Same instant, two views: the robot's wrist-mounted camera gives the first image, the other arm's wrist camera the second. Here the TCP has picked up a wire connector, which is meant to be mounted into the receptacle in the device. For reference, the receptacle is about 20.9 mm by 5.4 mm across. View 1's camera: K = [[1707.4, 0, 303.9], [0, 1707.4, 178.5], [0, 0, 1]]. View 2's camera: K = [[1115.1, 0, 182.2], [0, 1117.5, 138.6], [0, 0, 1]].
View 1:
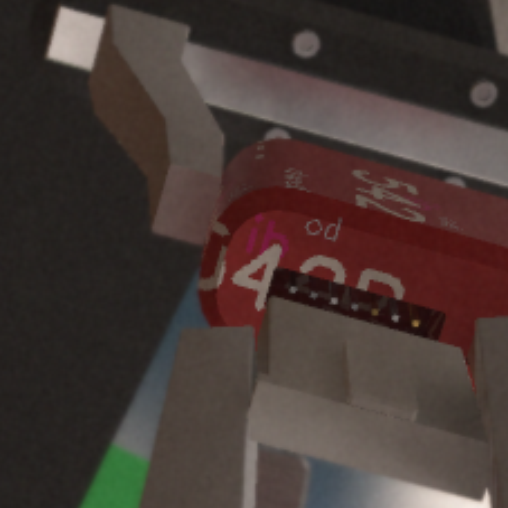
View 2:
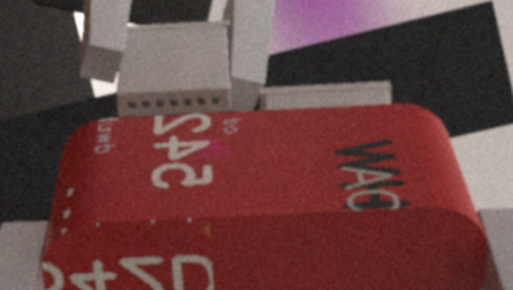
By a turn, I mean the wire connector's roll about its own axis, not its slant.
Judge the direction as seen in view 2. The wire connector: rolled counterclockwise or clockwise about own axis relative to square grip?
counterclockwise
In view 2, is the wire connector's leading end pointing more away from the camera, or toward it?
toward
